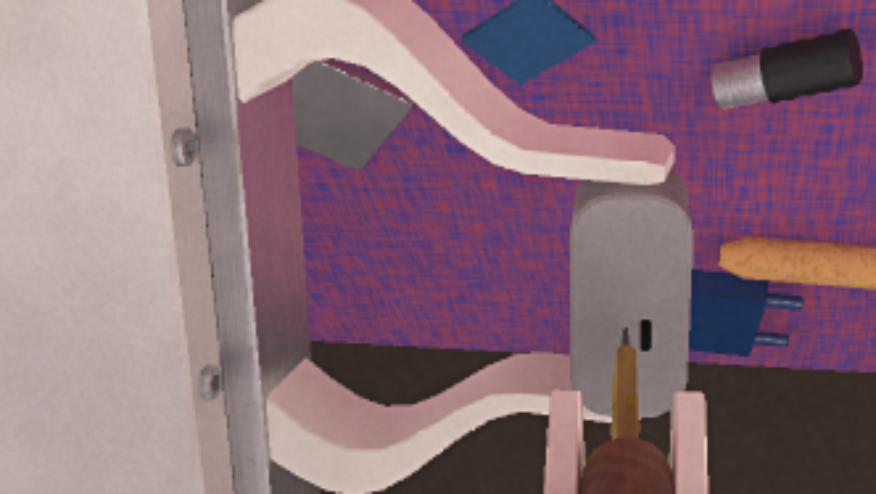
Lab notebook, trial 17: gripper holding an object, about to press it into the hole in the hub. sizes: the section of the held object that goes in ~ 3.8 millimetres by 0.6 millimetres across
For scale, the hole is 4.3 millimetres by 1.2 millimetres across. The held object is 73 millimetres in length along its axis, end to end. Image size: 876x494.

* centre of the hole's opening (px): (645, 335)
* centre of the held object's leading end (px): (623, 340)
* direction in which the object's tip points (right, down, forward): [0.01, -0.43, 0.90]
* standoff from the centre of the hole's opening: 2.0 mm
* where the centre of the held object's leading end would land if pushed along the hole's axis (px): (624, 334)
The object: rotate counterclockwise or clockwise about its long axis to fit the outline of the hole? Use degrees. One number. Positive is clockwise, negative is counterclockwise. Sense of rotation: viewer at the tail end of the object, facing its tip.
-8
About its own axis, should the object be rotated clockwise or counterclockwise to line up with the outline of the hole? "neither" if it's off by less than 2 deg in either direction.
counterclockwise
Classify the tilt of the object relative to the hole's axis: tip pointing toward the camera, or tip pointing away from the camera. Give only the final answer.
away
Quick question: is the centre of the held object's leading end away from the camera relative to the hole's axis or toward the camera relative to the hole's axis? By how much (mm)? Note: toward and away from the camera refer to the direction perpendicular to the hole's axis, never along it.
toward, 0.1 mm
